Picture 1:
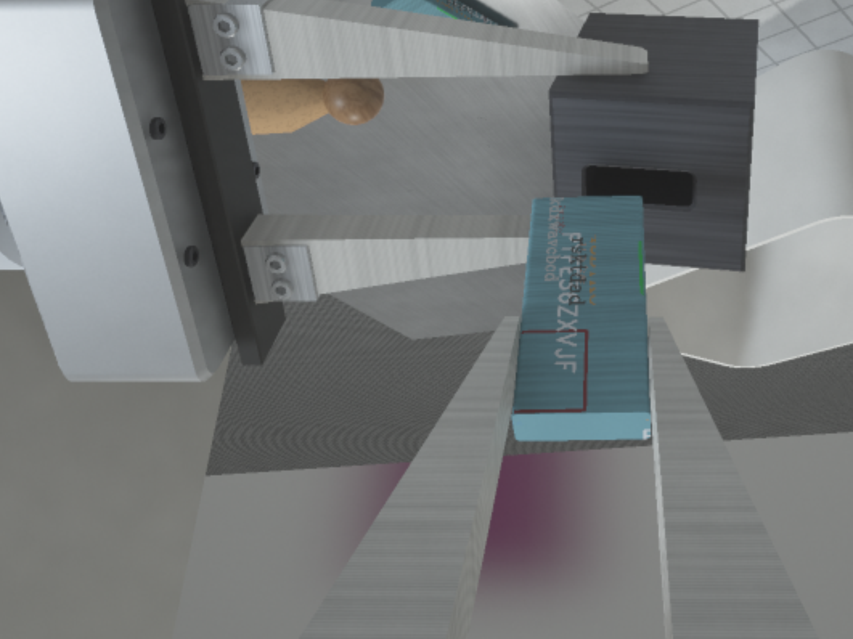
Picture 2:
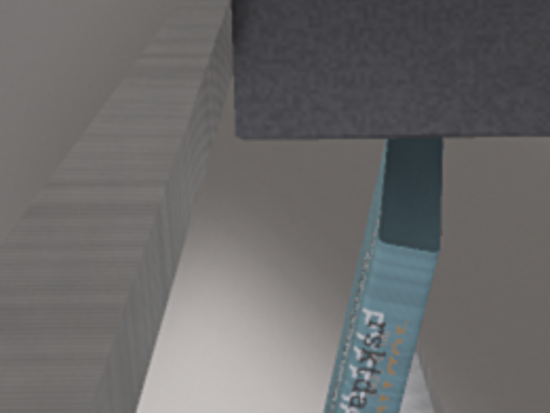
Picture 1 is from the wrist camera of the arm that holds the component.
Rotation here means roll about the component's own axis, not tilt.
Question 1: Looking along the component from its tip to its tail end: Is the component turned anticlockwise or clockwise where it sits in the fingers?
Clockwise

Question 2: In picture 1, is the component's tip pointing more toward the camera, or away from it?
Away

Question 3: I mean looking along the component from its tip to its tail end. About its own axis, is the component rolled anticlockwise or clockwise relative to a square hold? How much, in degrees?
Clockwise, 2 deg

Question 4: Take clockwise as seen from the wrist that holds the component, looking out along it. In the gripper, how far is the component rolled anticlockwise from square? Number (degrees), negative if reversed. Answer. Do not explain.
2
